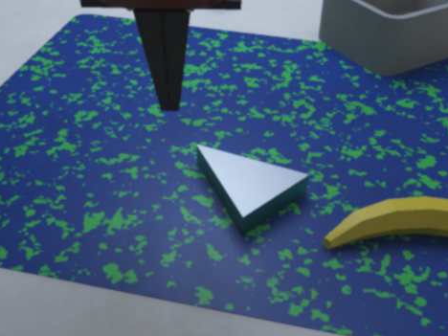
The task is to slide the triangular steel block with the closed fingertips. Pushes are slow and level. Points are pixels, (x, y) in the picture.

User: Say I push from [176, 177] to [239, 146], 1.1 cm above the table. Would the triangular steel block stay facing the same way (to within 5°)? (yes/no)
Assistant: no
